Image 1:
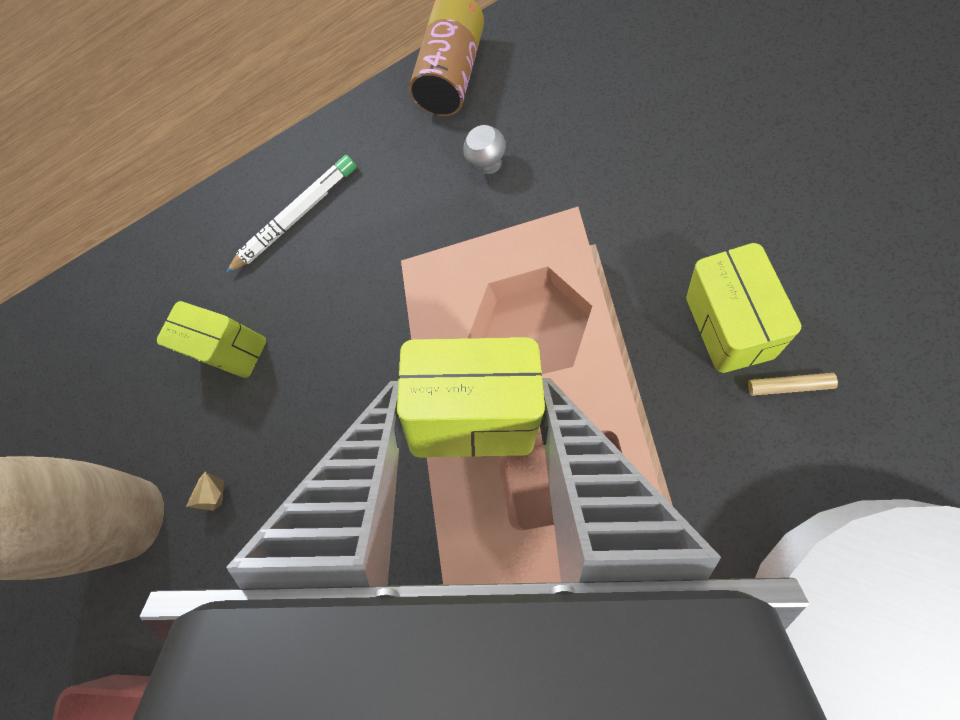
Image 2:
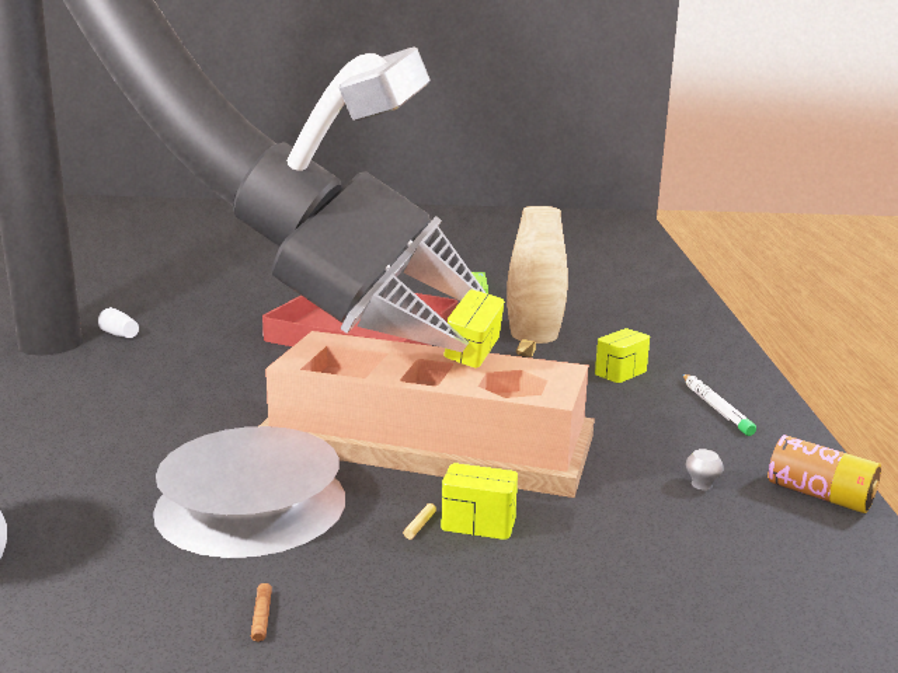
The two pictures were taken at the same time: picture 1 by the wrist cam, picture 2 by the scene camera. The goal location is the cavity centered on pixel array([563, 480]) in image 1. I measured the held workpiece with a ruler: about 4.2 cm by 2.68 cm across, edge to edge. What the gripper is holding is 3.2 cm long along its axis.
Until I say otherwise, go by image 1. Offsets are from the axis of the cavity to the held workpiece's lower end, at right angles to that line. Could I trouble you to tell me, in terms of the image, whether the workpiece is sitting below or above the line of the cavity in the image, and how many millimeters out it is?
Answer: Above, 20 mm

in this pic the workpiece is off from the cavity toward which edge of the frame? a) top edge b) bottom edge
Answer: a

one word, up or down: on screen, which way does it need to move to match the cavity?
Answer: down

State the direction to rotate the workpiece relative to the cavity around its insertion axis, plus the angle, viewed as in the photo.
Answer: counterclockwise, 6.9°

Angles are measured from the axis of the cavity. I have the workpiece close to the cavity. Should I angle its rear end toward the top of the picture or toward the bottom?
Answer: Bottom

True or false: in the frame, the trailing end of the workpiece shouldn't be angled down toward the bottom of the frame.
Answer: False

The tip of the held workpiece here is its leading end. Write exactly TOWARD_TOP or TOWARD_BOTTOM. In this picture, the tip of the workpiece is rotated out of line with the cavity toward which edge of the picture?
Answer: TOWARD_BOTTOM

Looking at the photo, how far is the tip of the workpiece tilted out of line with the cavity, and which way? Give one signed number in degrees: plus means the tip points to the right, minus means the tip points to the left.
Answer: -14.9°

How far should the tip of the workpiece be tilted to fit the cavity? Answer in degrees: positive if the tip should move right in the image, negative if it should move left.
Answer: +14.9°

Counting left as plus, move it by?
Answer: -29 mm
